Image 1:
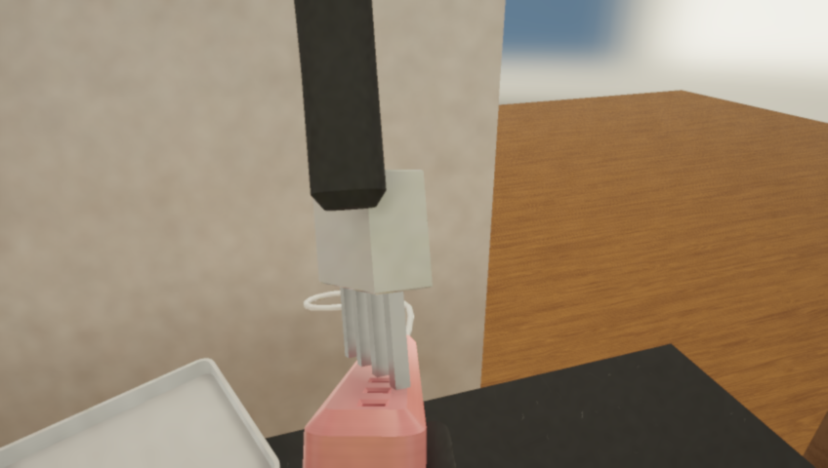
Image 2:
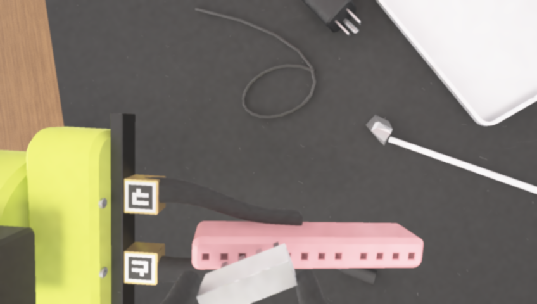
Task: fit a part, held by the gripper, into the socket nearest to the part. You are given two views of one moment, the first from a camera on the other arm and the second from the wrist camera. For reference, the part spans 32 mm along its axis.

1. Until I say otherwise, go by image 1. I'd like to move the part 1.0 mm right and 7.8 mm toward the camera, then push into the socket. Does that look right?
No. Tilt the part's tail end 5° right and 6° away from the camera, pivoting on its leading end. Twist it 24° clockwise, as seen from its tail end. Then make that move, and push it straight in.

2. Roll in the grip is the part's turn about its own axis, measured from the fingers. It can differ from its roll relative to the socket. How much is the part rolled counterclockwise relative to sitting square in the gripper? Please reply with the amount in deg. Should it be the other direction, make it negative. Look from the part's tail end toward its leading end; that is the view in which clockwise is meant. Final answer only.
21
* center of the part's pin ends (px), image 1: (373, 369)
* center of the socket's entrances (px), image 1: (379, 384)
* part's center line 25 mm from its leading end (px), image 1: (362, 226)
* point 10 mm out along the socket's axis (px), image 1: (380, 320)
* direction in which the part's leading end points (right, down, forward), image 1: [0.08, 1.00, -0.01]
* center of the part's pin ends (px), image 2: (251, 254)
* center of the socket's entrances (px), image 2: (233, 257)
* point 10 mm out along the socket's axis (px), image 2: (233, 268)
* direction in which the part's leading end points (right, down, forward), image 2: [-0.02, -0.03, 1.00]
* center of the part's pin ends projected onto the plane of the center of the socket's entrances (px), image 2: (250, 253)
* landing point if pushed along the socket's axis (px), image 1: (373, 376)

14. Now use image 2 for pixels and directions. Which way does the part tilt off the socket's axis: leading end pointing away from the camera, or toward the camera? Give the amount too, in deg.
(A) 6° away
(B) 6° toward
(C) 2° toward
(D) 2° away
A

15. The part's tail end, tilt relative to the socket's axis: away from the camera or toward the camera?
toward
